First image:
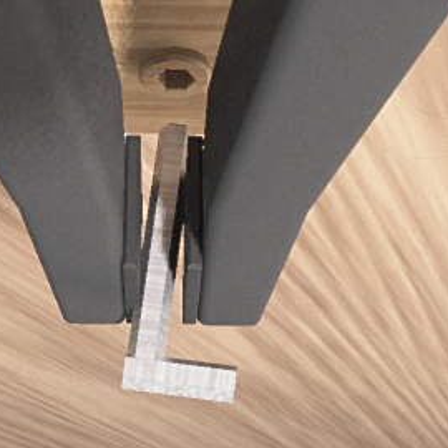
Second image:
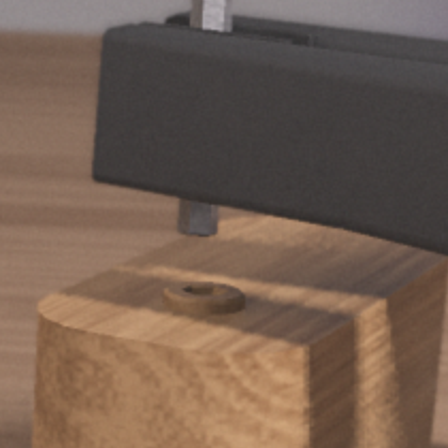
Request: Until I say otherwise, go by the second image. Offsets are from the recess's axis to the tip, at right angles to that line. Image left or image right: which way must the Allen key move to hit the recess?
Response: Image right

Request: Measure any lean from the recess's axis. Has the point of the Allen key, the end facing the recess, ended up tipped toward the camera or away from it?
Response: Toward the camera

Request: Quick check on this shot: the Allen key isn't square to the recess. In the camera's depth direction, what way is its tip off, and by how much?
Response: Toward the camera, 7.5°
